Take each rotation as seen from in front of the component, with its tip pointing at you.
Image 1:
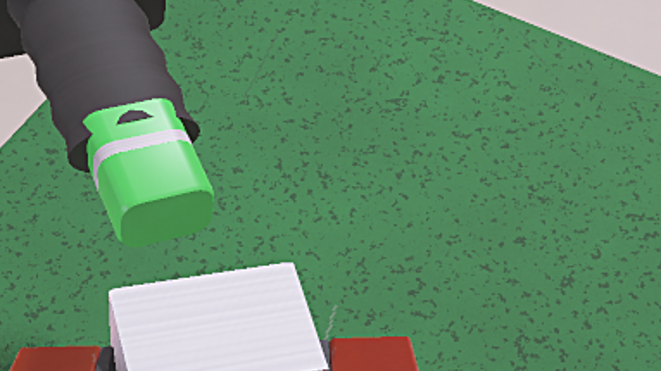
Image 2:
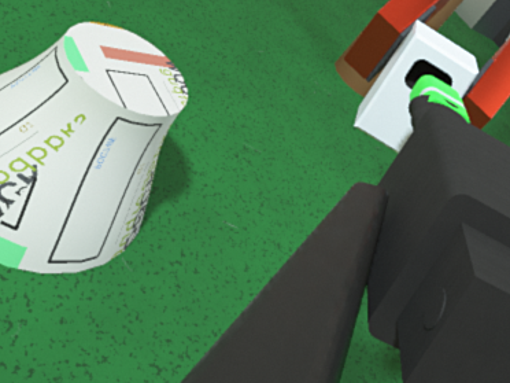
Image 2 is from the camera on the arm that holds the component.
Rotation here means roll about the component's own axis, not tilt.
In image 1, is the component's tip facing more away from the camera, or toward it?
toward
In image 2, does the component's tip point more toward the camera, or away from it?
away
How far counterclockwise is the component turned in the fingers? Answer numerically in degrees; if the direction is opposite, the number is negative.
20.0
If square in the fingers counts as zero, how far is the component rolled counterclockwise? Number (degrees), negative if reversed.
20.0
